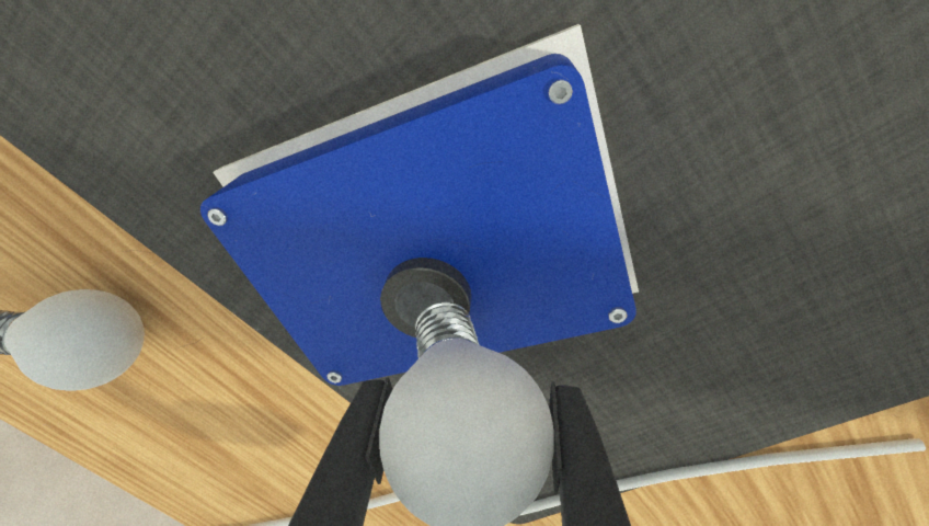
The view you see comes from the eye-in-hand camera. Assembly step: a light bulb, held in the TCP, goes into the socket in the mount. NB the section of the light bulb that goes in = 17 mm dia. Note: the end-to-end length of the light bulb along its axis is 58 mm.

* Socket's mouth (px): (424, 306)
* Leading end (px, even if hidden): (442, 323)
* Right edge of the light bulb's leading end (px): (467, 325)
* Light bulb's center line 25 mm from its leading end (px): (456, 386)
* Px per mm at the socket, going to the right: 3.4
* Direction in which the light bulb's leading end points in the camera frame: [-0.18, -0.50, 0.85]
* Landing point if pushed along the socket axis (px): (443, 318)
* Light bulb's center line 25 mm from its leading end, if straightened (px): (429, 389)
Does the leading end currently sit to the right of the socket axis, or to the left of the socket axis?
Right
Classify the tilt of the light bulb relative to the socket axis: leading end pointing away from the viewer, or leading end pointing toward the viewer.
Away
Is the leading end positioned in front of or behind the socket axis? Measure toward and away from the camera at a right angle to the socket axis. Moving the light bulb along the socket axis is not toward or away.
Behind
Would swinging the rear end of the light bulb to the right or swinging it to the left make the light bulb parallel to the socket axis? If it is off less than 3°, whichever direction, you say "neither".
Left
